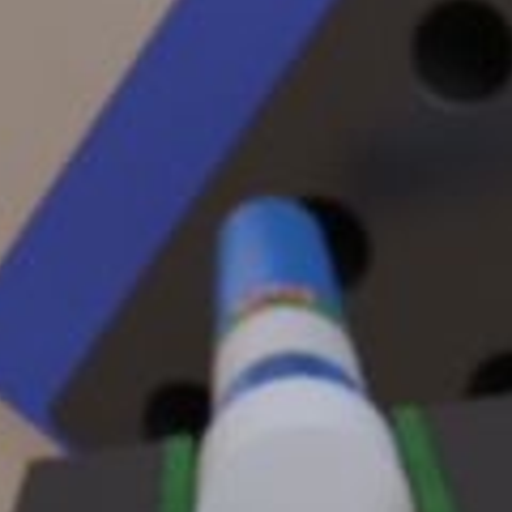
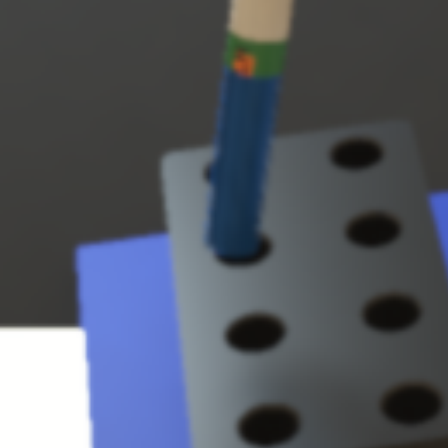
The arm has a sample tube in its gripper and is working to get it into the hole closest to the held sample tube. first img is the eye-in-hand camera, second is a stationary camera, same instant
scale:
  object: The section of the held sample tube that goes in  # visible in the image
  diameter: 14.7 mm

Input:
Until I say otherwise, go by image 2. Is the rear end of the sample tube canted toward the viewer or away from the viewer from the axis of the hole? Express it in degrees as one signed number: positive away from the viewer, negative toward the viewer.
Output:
+12
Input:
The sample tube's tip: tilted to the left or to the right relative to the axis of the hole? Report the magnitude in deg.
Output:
Left, 15°
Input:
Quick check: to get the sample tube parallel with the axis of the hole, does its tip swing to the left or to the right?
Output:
Right
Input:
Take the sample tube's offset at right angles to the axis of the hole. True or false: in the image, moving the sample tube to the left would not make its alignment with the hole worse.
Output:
False
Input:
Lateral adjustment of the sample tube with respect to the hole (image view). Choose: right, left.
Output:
Right
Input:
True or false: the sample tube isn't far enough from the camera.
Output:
False
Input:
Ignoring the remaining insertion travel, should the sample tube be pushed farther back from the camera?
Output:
No.
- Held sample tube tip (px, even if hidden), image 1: (270, 249)
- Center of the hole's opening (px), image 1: (318, 250)
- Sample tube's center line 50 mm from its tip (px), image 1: (282, 348)
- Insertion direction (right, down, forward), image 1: [0.26, -0.16, 0.95]
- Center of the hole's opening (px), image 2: (255, 332)
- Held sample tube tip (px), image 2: (230, 246)
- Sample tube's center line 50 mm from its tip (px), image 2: (253, 71)
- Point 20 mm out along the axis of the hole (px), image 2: (246, 275)
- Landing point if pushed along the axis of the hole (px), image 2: (242, 322)
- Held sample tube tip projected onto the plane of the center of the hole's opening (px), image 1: (322, 211)
